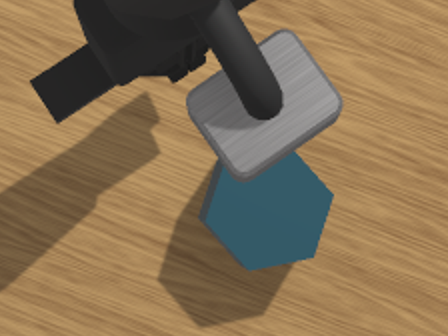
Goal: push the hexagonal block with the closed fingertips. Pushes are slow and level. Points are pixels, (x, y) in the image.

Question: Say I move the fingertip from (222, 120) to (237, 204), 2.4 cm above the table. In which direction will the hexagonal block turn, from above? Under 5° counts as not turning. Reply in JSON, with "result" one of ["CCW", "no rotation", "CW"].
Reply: {"result": "CCW"}
